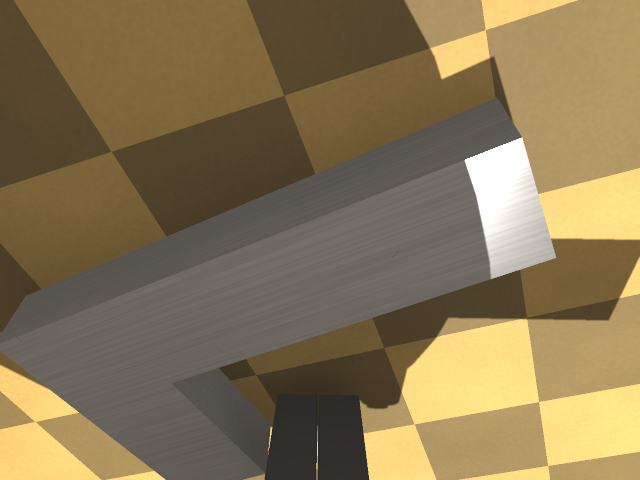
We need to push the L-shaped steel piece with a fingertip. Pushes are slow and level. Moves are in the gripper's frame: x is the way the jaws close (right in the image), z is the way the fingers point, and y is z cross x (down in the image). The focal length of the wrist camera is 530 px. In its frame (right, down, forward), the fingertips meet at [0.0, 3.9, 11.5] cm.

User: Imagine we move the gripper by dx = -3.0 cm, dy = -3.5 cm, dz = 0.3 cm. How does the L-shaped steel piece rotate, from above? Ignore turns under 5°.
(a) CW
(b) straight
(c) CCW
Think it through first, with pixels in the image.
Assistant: The push goes from [317, 421] to [148, 304].
In the image, it goes mostly left.
The center of mass is at [232, 325]. Projected to the push's height, it's at [233, 320].
The push's line passes below the center of mass.
Pushing left, below the center of mass, turns it clockwise.
Answer: a
